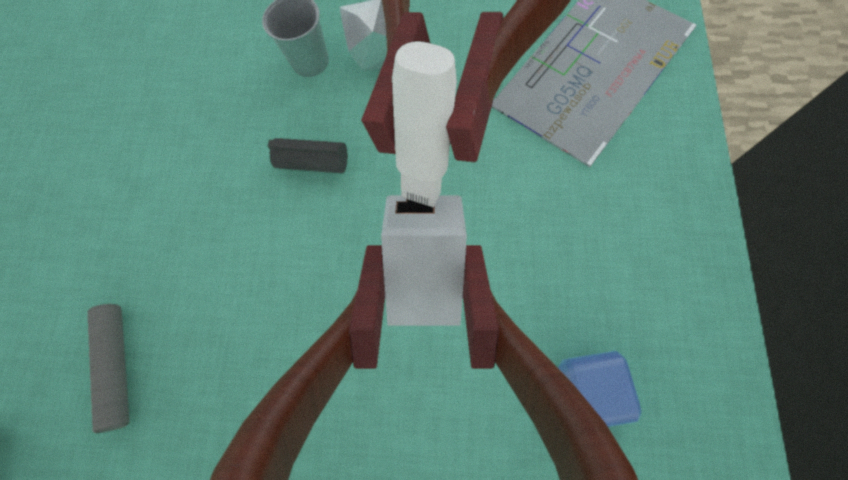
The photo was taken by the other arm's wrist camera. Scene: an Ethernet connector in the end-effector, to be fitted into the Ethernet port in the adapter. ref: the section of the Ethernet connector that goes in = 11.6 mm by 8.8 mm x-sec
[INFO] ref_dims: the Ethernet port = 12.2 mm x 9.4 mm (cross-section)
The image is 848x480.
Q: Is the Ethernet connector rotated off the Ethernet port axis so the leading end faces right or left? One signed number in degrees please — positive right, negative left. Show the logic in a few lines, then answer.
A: Leading end at [421, 195]
50 mm back along its center line: [424, 67]
If it were straight, that would be at [420, 35]
The difference has a component of 3.5 px right
At about 3.87 px/mm, that's 3.5 / 3.87 = 0.9 mm
Its tail end leans asin(0.9 / 50) = 1° that way, so its leading end points left
Answer: -1

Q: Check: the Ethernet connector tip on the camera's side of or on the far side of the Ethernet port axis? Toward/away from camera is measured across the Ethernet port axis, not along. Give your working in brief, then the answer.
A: Leading end at [421, 195], Ethernet port at [415, 207]
Gap along the axis ≈ 2.6 mm
Pushed straight in, it lands at [421, 201]
Its miss has a component of 5.5 px away from the camera
Scale that way ≈ 1.51 px/mm
Offset = 5.5 / 1.51 = 3.6 mm
Answer: Far side

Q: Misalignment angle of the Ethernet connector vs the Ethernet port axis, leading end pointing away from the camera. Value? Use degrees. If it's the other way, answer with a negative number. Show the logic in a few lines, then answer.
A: If it were straight, the Ethernet connector would be seen about 60° from end-on
It's seen about 38° from end-on
Its tail end leans 60 - 38 = 22° towards the camera, so its leading end points away from the camera
Answer: 22

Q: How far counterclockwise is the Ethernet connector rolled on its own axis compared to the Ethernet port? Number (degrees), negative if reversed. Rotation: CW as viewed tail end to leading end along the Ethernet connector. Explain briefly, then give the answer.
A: Across its leading end, its midline runs from [405, 190] to [437, 200]
Matched to the Ethernet port, that would run from [403, 194] to [438, 195]
So it's rolled about 20° clockwise
Answer: -20

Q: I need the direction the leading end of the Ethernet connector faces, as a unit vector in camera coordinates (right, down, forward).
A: [-0.02, 0.53, 0.85]

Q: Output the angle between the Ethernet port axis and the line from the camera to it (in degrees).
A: 59 degrees

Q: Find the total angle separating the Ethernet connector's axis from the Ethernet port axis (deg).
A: 22 degrees

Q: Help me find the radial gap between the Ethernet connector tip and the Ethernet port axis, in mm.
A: 4.2 mm
